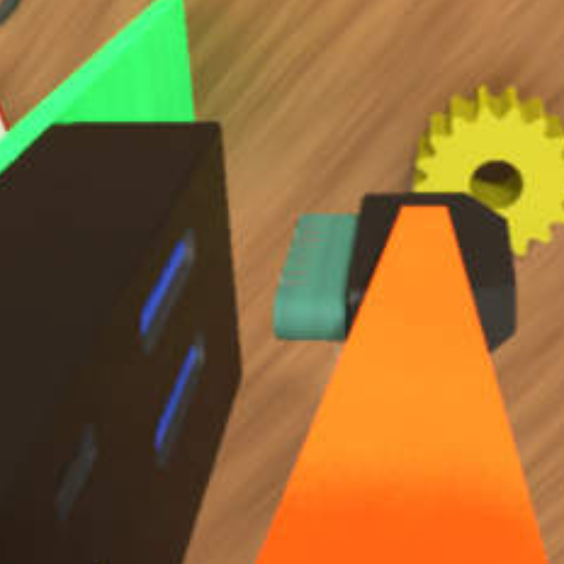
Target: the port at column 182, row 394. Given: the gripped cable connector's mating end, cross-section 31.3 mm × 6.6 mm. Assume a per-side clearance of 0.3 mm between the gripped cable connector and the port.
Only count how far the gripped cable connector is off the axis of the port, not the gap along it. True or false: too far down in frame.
False
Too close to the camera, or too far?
Too close.
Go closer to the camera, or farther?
Farther.
